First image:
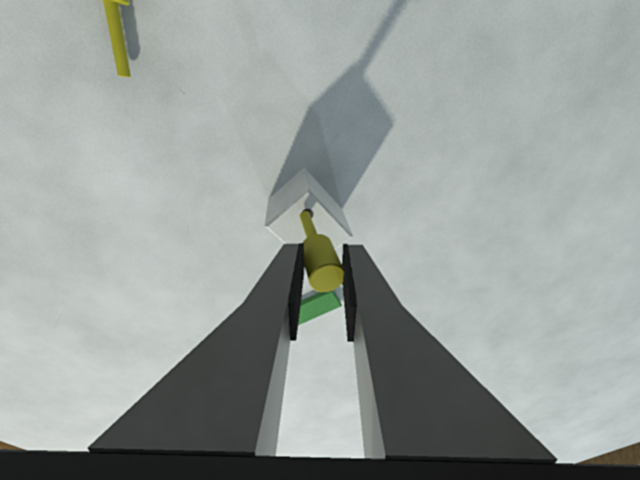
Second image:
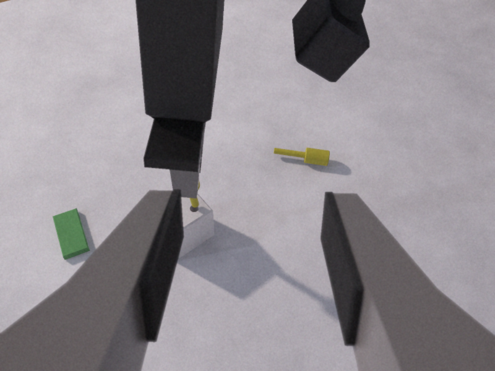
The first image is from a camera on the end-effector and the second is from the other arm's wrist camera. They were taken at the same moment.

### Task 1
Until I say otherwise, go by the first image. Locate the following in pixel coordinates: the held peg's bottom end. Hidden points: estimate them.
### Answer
(304, 215)
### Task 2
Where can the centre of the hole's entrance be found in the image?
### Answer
(307, 214)
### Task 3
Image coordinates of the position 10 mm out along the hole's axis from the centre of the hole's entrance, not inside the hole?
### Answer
(308, 224)
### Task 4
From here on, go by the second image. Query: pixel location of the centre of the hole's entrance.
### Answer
(194, 208)
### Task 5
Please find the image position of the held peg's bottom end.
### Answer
(195, 204)
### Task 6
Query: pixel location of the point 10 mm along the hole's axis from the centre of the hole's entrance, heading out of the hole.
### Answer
(193, 200)
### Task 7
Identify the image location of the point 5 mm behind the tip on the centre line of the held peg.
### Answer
(194, 200)
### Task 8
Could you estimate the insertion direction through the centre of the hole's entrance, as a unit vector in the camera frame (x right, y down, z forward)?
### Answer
[-0.04, 0.58, 0.81]
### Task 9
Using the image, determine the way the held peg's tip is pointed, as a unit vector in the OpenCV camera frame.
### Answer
[0.03, 0.48, 0.88]
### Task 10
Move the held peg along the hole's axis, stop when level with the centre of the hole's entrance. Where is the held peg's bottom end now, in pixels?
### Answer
(195, 206)
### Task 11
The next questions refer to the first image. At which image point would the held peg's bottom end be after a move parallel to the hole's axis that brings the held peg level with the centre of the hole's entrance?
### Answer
(304, 213)
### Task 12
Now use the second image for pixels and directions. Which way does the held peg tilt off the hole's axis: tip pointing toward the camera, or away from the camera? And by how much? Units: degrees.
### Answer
Away, 6.1 degrees
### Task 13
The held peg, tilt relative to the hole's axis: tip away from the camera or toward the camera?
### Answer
Away
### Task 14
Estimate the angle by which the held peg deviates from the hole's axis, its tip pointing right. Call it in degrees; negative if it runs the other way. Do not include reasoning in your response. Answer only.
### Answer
4.9
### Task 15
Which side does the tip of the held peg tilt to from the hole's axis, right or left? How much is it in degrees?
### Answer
Right, 4.9 degrees
